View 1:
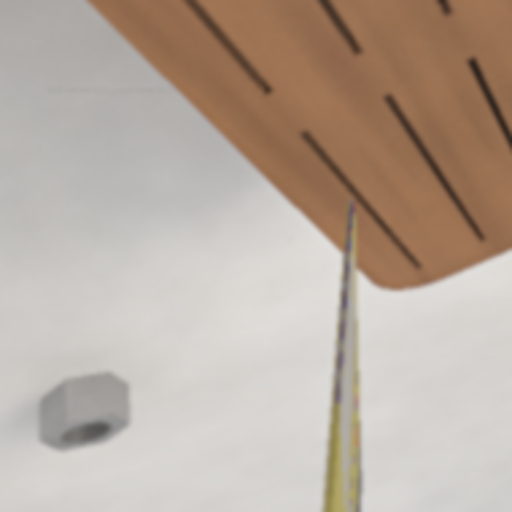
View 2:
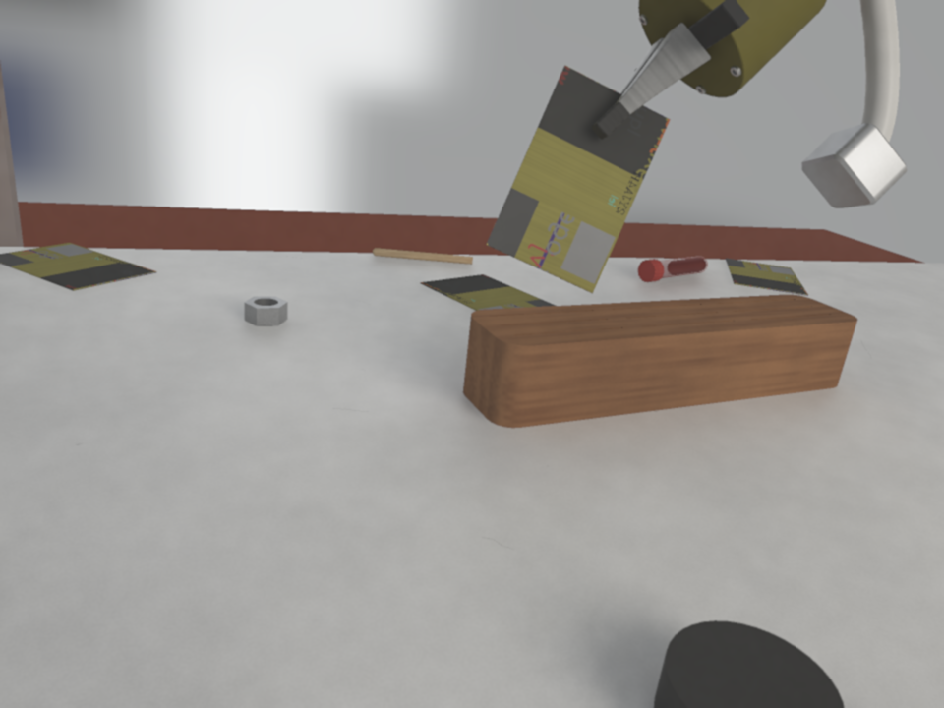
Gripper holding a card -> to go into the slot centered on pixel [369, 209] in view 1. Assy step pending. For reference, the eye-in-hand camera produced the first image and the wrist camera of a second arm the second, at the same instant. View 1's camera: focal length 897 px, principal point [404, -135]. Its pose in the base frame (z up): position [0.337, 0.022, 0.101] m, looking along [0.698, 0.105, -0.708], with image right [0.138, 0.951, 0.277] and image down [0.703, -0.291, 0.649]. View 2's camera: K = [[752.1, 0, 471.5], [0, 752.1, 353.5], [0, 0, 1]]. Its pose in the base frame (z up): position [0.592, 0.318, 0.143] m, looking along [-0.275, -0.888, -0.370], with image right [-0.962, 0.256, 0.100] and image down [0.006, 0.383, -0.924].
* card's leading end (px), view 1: [355, 353]
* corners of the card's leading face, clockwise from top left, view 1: [347, 208], [354, 208], [362, 478], [355, 478]
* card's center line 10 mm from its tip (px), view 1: [351, 423]
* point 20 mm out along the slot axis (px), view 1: [406, 345]
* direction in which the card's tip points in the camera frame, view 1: [0.00, -0.38, 0.93]
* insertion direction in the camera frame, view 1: [-0.28, -0.65, 0.71]
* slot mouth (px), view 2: [542, 312]
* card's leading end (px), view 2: [539, 269]
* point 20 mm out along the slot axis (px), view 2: [548, 270]
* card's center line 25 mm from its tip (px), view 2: [562, 218]
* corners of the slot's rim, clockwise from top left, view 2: [490, 315], [590, 309], [591, 310], [491, 316]
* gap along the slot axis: 18 mm
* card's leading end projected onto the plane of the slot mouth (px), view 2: [534, 307]
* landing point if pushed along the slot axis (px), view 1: [326, 229]
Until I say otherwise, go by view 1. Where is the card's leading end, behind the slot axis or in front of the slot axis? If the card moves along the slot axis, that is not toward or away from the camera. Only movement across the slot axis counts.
behind
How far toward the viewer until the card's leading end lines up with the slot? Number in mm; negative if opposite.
2
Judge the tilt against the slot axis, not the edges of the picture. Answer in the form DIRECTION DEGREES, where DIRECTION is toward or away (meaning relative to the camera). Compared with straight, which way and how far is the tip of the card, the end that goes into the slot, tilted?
away 22
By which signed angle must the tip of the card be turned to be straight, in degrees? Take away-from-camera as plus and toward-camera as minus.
-22°
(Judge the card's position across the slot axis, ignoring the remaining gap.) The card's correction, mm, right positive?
7 mm
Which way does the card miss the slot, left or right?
left
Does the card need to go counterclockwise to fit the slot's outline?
Yes
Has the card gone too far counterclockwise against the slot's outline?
No
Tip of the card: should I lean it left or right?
Left.
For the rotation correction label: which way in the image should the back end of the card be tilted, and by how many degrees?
Right, 14°
